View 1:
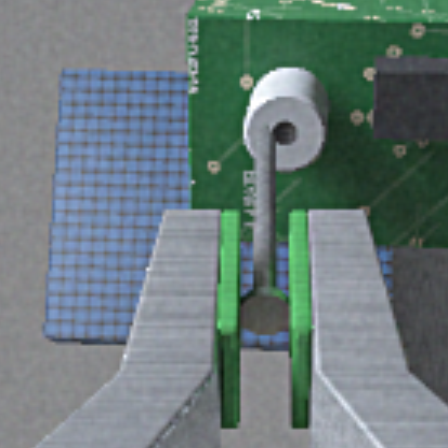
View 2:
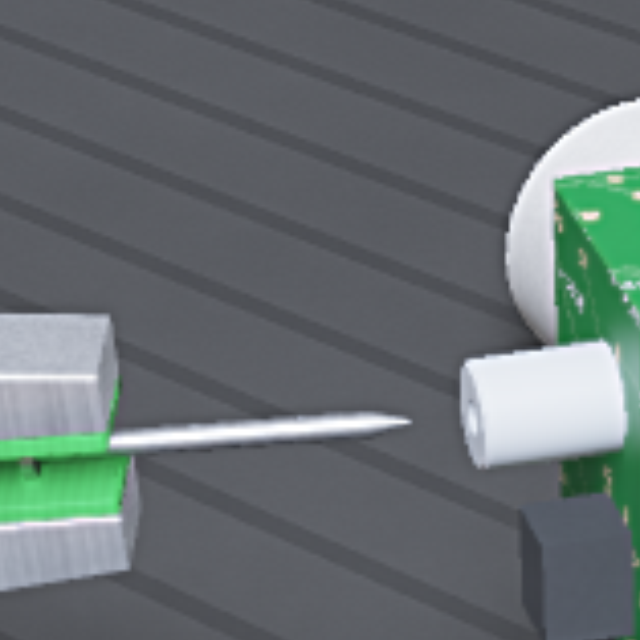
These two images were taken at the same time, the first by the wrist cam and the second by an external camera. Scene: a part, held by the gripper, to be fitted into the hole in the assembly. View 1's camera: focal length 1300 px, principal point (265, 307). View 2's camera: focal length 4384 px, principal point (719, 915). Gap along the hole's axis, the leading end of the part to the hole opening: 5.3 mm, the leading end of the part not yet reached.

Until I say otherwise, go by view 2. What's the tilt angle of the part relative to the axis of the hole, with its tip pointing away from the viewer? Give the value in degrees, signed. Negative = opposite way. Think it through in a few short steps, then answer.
If it were straight, the part would be seen about 79° from end-on
It's seen about 95° from end-on
Its tail end leans 95 - 79 = 16° away from the viewer, so its tip points toward the viewer
Answer: -16
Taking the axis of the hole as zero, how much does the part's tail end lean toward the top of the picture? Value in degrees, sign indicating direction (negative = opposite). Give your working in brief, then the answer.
Tip at (409, 421)
20 mm back along its center line: (140, 441)
If it were straight, that would be at (141, 460)
The difference has a component of 18.8 px toward the top of the picture
At about 13.74 px/mm, that's 18.8 / 13.74 = 1.4 mm
Its tail end leans asin(1.4 / 20) = 4° that way, so its tip points toward the bottom of the picture
Answer: 4
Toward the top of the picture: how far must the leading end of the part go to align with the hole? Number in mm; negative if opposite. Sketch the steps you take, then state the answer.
Tip at (409, 421), hole at (472, 416)
Gap along the axis ≈ 5.3 mm
Pushed straight in, it lands at (479, 411)
Its miss has a component of 4.0 px toward the top of the picture
Scale that way ≈ 13.53 px/mm
Offset = 4.0 / 13.53 = 0.3 mm
Answer: -0.3
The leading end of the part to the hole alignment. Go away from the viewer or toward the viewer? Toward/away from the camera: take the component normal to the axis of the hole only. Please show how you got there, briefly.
View 2: tip at (409, 421), hole at (472, 416)
View 1: tip at (265, 123), hole at (285, 133)
Let g be the gap along the axis, d the offset away from view 2's camera, and s the offset downward in view 2
s ≈ -0.3 mm
In view 2 it looks 4.6 mm out along the axis: 0.98 g + 0.2 d = 4.6
In view 1 it looks -0.6 mm out along the axis: 0.28 g + 0.77 d - 0.58 s = -0.6
Solving: g = 5.3 mm, d = -2.9 mm
Answer: Away
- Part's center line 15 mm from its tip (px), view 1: (265, 214)
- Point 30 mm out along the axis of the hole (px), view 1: (265, 239)
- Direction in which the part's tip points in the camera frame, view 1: [0.00, -0.64, 0.77]
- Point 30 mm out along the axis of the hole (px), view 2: (74, 474)
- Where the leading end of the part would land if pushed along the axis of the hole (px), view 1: (268, 108)
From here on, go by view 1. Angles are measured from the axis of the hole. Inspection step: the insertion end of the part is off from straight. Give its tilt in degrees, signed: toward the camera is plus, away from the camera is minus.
15°
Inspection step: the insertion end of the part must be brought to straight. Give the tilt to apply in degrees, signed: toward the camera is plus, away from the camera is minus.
-15°
